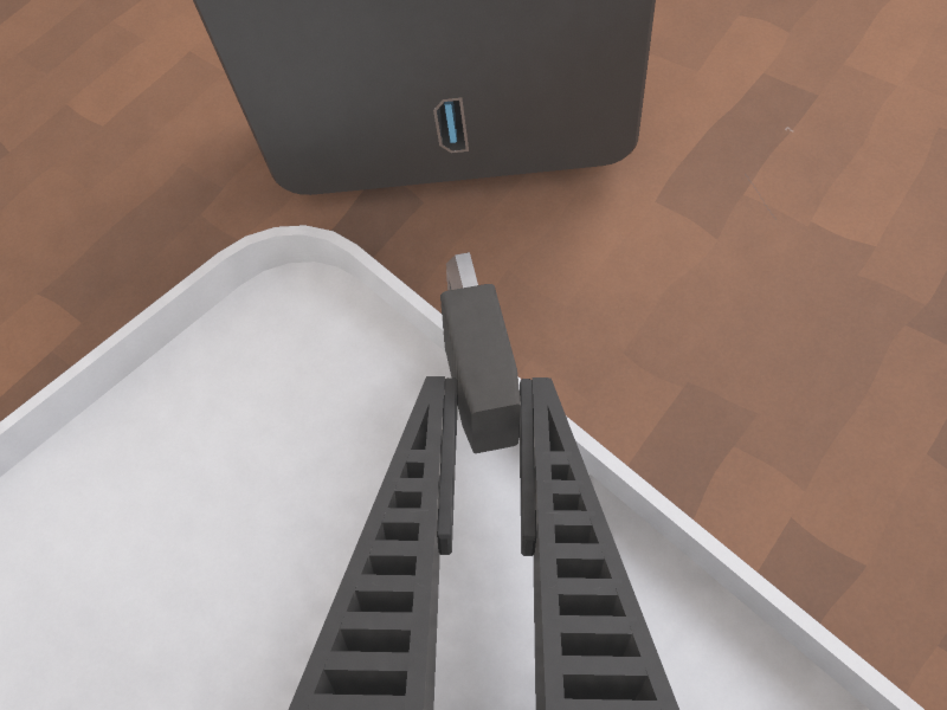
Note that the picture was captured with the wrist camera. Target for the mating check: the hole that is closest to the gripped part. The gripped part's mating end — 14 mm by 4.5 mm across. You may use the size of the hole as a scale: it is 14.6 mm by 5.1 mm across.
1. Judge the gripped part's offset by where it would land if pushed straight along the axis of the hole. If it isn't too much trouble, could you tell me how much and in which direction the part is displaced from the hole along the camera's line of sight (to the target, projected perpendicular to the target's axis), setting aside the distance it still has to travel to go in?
2 mm toward the camera
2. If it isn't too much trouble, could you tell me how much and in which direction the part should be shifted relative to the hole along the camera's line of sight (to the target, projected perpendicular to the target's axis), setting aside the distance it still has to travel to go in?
2 mm away from the camera
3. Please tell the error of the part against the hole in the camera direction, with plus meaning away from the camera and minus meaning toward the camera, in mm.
-2 mm
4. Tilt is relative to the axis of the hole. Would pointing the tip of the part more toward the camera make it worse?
No
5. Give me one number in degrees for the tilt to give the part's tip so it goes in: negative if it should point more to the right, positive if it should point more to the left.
-9°
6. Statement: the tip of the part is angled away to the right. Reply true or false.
false
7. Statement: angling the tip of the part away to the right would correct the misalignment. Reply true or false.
true
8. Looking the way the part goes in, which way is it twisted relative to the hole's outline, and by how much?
Clockwise, 4°
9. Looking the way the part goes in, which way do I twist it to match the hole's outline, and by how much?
Counterclockwise, 4°
